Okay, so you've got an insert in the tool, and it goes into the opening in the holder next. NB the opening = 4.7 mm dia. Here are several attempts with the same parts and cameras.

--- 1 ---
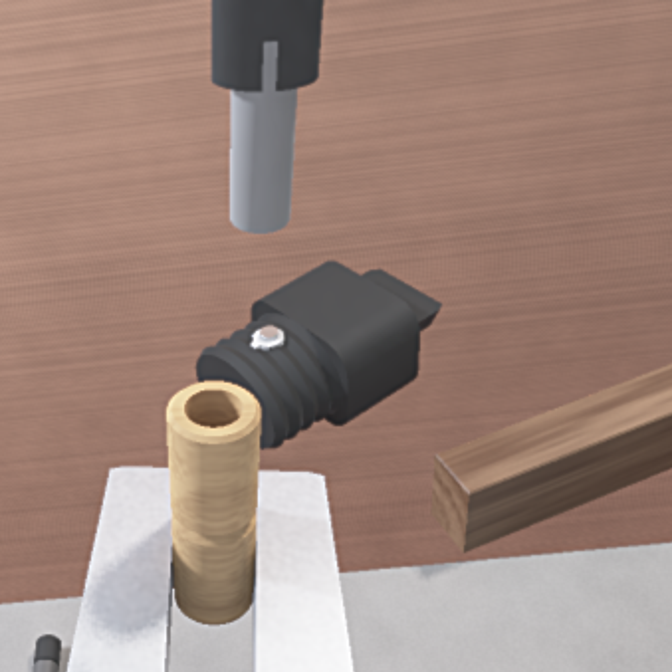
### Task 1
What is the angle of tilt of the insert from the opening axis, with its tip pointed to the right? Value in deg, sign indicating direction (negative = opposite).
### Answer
-0.2
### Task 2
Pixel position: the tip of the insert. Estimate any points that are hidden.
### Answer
(259, 218)
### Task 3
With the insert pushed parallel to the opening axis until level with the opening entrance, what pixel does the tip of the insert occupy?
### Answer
(253, 411)

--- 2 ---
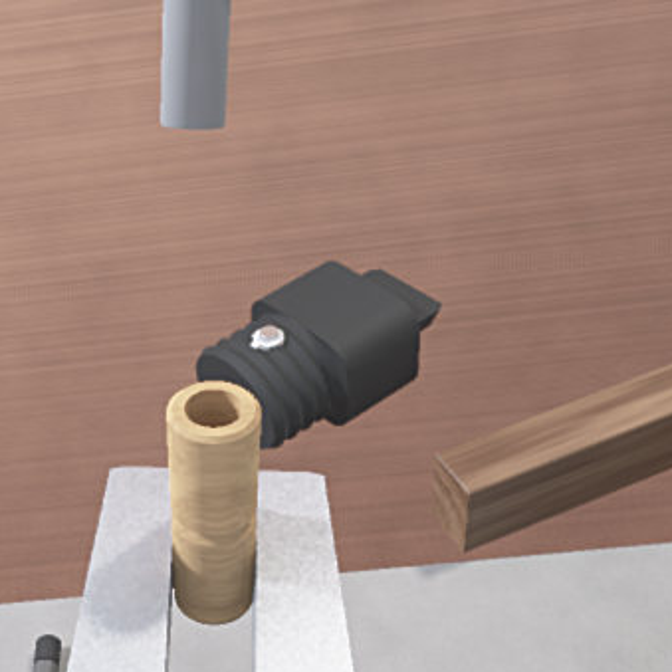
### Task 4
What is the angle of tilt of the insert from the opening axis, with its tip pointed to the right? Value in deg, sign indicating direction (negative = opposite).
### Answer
-2.7
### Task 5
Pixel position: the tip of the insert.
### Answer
(193, 126)
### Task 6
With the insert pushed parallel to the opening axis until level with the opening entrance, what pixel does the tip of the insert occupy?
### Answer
(197, 412)

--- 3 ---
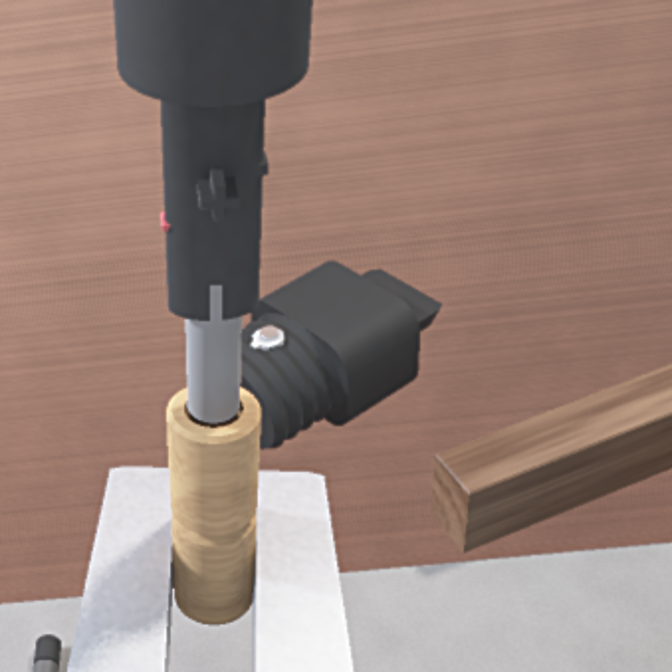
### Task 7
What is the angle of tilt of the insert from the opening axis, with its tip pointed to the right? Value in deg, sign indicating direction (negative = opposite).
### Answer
0.0
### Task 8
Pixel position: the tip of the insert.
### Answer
(213, 406)
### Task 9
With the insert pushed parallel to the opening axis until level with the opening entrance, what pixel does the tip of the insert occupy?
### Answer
(213, 408)

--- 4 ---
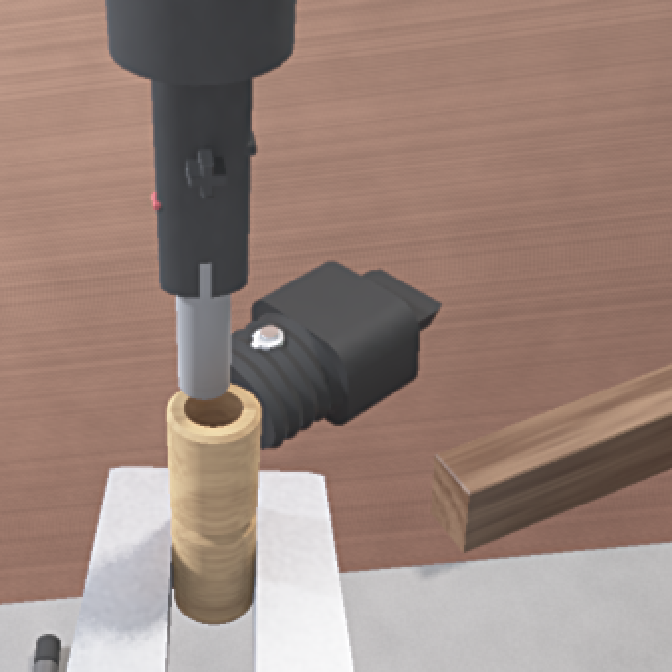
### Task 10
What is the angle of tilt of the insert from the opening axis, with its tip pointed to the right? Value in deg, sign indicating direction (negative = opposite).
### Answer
0.0
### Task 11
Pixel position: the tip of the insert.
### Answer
(204, 384)
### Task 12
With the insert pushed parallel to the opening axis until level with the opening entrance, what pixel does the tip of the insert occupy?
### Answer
(204, 385)

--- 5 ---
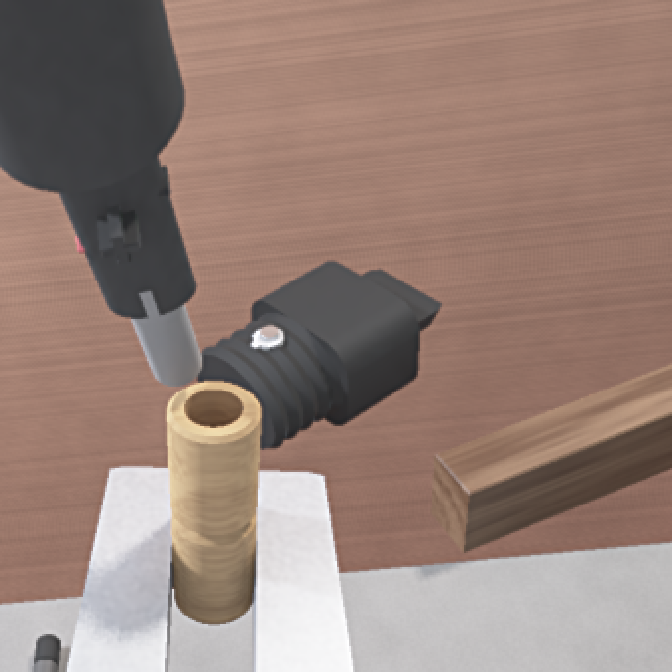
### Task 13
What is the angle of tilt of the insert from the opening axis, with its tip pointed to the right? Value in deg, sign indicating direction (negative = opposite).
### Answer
9.7
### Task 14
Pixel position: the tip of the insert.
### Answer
(177, 365)
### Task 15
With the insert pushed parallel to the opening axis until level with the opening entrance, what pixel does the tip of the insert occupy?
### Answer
(178, 384)

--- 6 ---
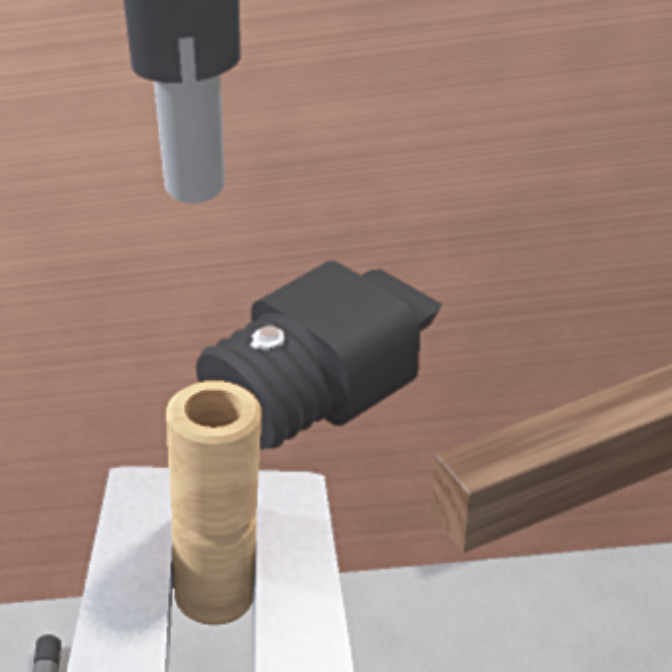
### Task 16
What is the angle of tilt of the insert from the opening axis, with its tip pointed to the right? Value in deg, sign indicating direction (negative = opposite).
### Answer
2.4
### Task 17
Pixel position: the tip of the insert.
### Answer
(195, 183)
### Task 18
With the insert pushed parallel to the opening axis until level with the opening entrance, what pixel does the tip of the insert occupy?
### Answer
(198, 397)

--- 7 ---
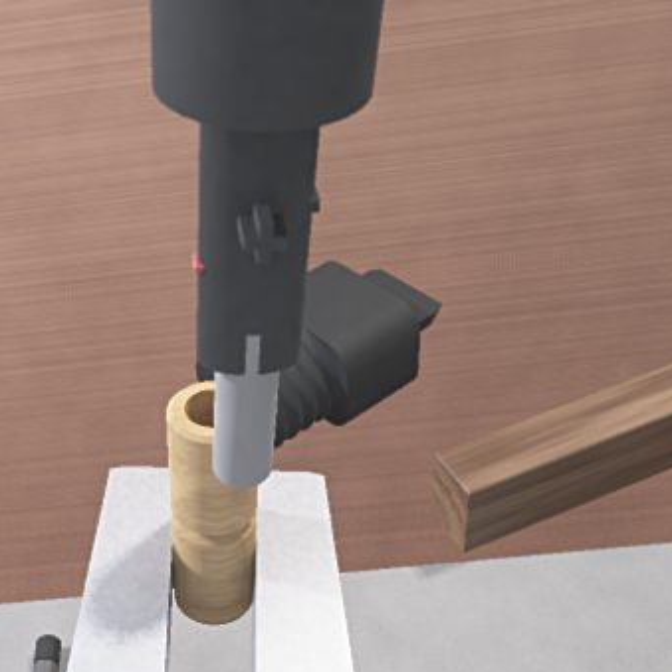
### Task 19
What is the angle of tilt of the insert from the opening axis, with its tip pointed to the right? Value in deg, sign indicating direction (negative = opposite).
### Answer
-1.3
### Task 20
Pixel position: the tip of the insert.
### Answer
(242, 469)
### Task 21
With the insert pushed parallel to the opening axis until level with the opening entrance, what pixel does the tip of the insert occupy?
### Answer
(241, 500)

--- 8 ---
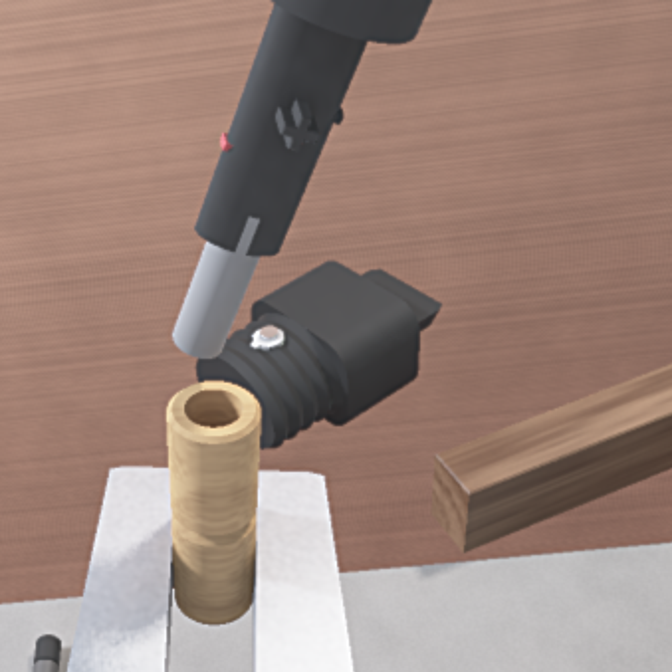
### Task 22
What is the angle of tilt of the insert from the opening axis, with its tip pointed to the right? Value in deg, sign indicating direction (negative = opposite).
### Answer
-18.5
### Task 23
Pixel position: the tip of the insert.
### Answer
(196, 343)
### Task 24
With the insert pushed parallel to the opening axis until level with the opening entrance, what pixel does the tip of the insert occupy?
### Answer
(197, 378)
